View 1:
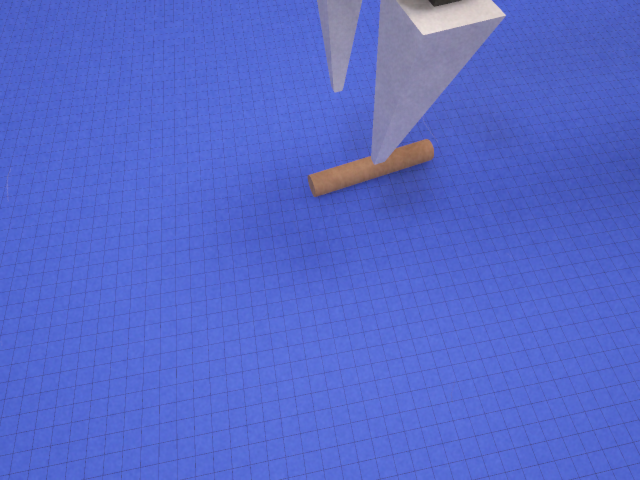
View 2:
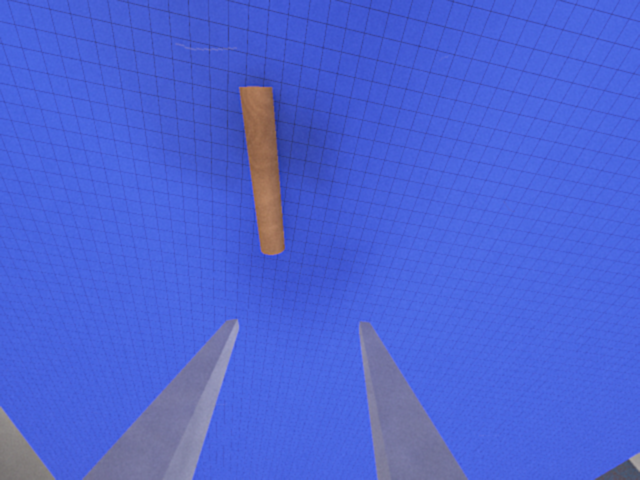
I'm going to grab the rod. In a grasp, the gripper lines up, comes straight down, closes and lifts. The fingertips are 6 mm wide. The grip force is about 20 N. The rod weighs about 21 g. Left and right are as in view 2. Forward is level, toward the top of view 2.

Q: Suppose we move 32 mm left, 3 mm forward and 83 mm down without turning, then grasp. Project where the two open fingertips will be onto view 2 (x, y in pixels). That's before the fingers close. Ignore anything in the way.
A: (227, 233) and (302, 234)

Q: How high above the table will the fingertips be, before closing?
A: 23 mm

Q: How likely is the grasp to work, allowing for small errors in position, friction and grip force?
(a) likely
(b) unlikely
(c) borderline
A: b
